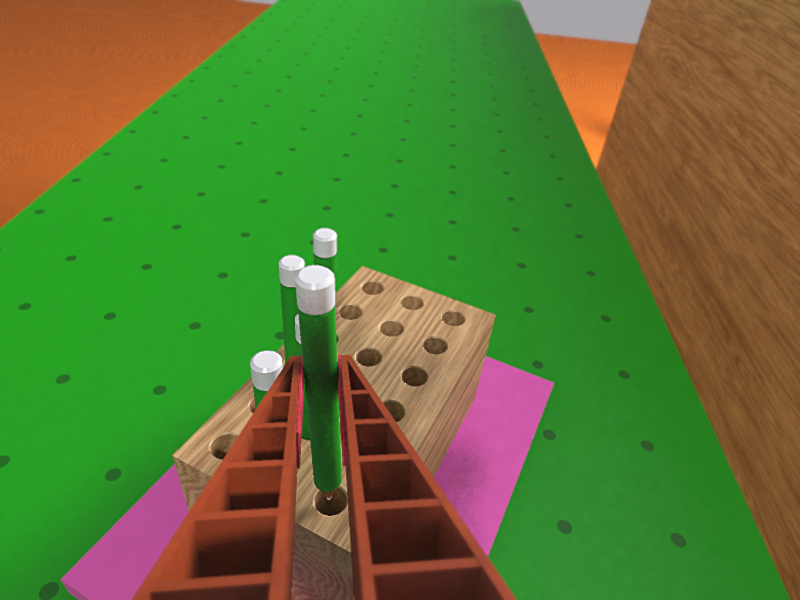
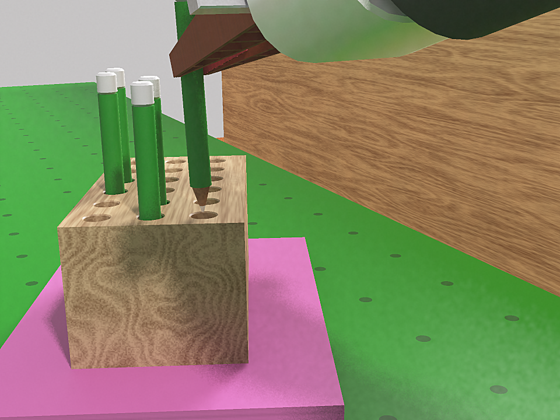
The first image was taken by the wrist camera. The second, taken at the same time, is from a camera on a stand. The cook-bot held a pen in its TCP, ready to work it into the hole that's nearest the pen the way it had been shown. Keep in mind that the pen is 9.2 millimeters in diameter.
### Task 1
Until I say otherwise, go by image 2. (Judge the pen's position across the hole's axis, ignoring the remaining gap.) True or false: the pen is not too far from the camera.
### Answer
True

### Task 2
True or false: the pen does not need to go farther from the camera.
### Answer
False

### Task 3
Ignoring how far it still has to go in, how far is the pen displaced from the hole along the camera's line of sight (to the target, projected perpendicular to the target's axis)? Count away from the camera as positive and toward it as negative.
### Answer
-1 mm

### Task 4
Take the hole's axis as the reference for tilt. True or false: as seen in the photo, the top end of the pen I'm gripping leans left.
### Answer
True
